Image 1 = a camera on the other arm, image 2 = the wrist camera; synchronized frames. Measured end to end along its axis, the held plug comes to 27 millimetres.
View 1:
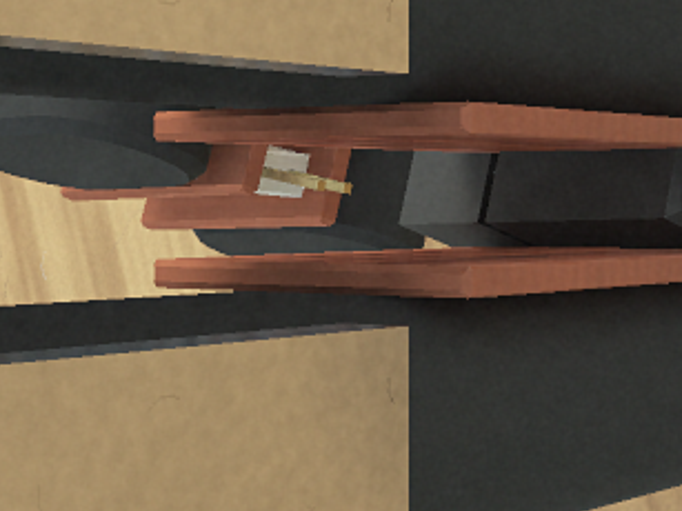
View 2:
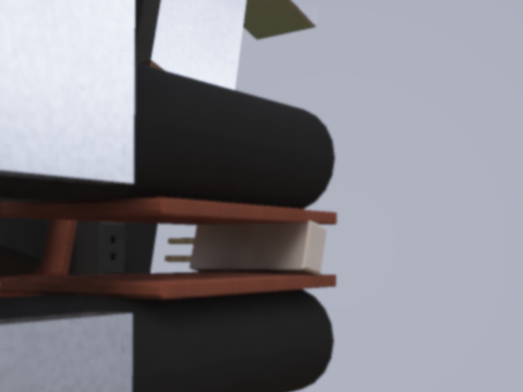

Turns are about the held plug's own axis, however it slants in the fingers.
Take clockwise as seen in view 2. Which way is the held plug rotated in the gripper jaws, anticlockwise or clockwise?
clockwise
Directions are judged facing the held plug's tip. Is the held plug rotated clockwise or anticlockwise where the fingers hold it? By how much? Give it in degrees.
anticlockwise, 13.3°
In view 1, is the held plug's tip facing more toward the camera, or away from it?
toward
